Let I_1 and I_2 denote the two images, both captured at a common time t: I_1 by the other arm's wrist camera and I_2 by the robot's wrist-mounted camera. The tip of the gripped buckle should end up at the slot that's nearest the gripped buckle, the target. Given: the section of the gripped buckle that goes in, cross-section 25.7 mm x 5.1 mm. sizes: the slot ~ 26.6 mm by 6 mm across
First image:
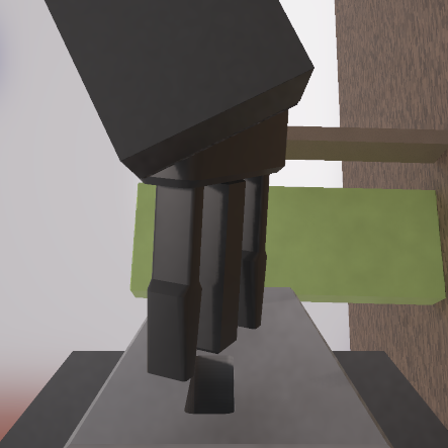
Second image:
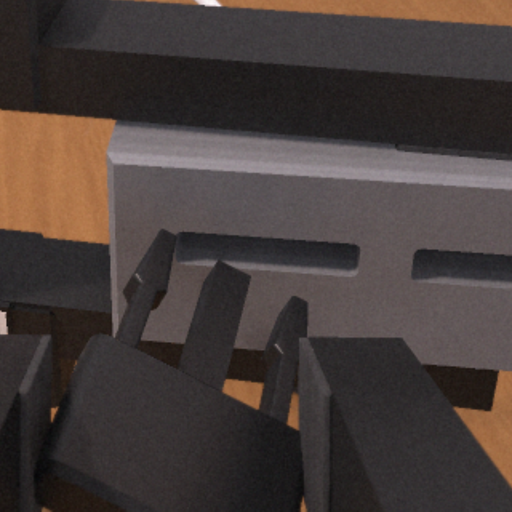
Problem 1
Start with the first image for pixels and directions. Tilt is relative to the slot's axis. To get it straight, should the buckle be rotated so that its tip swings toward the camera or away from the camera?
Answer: Toward the camera
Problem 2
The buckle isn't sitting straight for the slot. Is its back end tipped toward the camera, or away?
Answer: Toward
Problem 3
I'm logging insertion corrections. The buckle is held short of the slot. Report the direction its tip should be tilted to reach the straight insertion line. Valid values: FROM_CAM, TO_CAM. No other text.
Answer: TO_CAM
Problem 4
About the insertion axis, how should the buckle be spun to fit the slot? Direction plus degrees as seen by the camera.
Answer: CCW 24°
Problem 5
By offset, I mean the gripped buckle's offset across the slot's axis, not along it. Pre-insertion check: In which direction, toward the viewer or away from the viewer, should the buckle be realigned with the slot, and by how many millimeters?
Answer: Away from the viewer, 5.2 mm
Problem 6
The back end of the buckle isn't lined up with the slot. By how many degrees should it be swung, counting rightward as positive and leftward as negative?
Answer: -3°
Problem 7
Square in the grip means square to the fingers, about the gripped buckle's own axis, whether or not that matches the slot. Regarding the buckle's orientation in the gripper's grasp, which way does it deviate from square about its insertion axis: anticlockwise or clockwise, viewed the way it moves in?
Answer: Clockwise
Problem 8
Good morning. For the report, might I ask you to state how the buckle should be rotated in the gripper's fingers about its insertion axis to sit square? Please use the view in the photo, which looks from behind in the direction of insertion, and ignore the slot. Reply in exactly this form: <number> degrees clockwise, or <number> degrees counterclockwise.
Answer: 23 degrees counterclockwise
